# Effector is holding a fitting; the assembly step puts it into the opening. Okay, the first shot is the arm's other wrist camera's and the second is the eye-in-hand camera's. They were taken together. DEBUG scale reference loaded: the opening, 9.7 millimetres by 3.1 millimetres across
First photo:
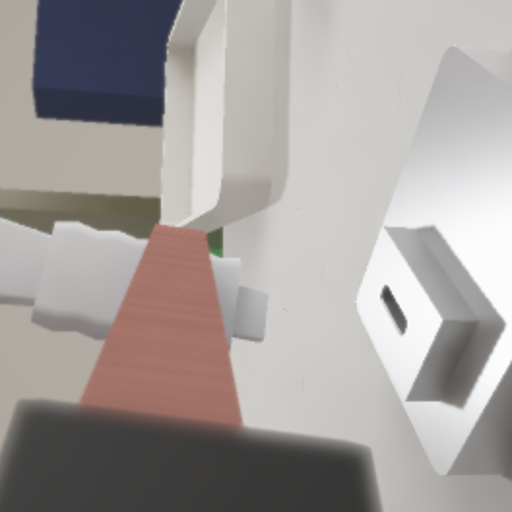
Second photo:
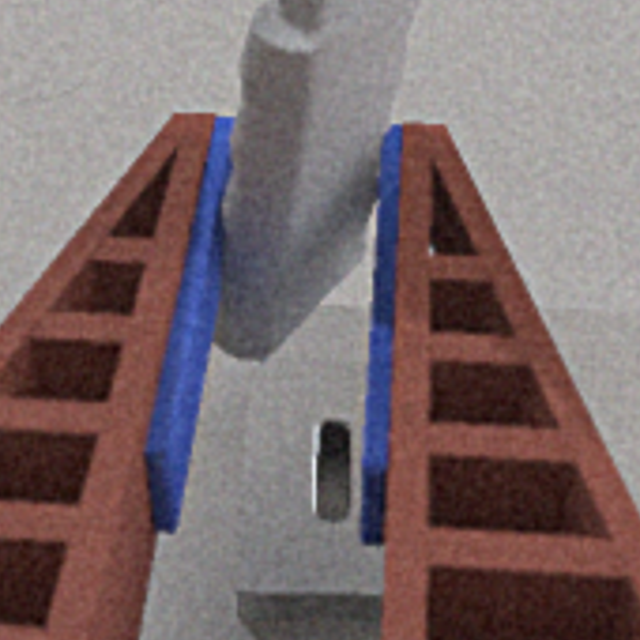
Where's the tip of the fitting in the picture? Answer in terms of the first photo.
[264, 317]

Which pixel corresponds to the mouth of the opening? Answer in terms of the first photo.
[393, 309]

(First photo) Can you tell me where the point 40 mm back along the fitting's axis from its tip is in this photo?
[18, 265]

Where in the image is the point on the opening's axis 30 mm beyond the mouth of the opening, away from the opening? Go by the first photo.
[210, 304]

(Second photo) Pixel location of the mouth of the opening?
[333, 469]

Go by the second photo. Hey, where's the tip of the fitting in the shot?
[283, 329]

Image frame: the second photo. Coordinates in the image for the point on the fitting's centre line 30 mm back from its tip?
[329, 56]

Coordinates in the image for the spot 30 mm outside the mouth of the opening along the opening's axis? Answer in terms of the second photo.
[334, 284]

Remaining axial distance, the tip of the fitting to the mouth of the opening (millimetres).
20 mm

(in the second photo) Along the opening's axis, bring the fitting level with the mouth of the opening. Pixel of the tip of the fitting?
[287, 446]

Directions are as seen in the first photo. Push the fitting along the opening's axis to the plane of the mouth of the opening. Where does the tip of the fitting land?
[380, 320]

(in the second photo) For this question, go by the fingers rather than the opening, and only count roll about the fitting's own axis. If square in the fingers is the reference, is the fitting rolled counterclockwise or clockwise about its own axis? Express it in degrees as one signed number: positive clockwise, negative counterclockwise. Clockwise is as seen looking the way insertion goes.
30

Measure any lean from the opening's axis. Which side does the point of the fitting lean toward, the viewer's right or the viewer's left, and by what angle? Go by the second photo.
The viewer's left, 7°

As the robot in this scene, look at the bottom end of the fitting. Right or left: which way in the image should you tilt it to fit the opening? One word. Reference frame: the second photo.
right

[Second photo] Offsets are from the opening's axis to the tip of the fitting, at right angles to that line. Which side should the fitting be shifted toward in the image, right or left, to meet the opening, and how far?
Right, 4 mm

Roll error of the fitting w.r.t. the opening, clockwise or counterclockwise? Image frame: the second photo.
Clockwise

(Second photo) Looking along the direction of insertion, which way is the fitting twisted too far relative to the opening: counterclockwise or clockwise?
clockwise

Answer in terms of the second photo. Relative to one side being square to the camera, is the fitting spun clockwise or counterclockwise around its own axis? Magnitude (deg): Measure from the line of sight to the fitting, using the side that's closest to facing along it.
Clockwise, 28°

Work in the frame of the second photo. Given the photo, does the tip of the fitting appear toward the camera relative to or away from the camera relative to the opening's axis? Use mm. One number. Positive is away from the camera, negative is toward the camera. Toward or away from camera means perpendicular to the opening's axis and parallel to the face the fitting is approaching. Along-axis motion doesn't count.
2

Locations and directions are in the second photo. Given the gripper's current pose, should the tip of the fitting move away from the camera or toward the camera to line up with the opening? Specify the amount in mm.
Toward, 2 mm

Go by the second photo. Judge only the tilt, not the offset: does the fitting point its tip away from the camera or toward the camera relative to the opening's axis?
Toward

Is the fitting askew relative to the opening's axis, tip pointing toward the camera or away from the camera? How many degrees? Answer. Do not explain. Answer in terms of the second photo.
Toward, 6°

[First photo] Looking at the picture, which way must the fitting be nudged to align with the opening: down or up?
Up

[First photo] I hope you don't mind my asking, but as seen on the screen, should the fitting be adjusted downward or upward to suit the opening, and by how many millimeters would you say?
Upward, 2 mm
